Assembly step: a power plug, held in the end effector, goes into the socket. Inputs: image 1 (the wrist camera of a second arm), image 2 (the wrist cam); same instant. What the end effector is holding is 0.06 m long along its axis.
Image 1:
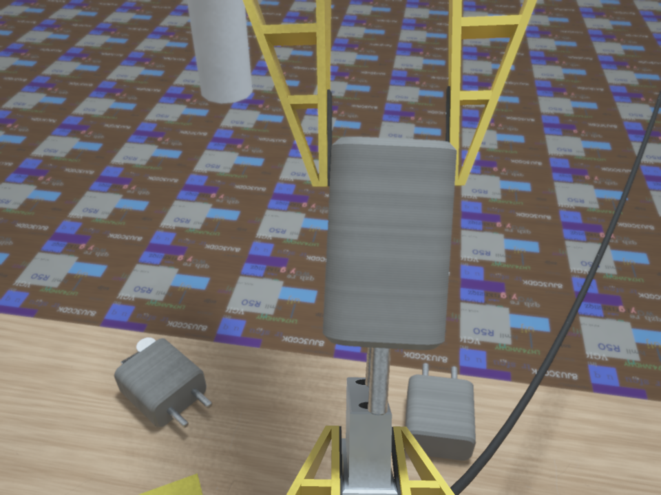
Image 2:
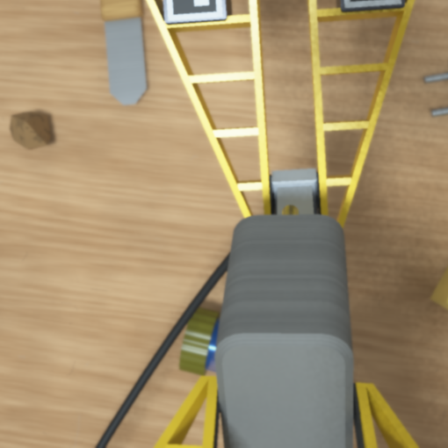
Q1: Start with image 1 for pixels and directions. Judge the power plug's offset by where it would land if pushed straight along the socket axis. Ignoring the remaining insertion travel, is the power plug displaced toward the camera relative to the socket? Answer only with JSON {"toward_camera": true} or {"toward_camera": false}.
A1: {"toward_camera": true}
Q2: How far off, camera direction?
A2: 10 mm too close to the camera.
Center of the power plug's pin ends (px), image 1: (375, 398)
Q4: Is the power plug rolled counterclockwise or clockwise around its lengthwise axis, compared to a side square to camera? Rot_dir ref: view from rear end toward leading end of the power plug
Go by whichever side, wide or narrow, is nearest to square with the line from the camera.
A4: Counterclockwise
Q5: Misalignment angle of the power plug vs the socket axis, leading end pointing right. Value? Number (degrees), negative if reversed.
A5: -2.0
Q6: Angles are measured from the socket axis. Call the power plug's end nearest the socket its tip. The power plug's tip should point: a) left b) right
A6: b
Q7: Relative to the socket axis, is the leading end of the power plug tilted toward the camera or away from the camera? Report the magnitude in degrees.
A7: Away, 0.2°
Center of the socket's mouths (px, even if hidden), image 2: (298, 266)
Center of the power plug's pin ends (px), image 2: (291, 241)
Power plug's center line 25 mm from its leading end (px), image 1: (381, 296)
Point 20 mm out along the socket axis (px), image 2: (300, 315)
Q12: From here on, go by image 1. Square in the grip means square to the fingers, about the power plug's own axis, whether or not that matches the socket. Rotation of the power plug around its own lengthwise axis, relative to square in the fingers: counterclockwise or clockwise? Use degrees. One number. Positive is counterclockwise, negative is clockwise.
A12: 5.5
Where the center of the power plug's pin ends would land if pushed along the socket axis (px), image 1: (375, 405)
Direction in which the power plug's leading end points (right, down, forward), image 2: [0.08, -0.45, 0.89]
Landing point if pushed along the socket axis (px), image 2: (291, 237)
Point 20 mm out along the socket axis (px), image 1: (368, 316)
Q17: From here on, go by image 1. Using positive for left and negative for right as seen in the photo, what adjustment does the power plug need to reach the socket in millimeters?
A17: +2 mm
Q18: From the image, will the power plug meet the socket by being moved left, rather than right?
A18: Yes
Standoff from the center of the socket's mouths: 2 mm
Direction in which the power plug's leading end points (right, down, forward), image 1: [-0.05, 1.00, 0.08]
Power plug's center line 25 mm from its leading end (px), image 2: (289, 302)
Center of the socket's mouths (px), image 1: (367, 393)
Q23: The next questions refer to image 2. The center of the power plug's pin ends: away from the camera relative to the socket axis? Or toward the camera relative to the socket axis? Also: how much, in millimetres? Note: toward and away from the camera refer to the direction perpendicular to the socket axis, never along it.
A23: Toward, 10 mm
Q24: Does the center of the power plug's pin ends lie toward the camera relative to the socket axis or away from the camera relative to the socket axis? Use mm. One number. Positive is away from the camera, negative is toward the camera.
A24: -10
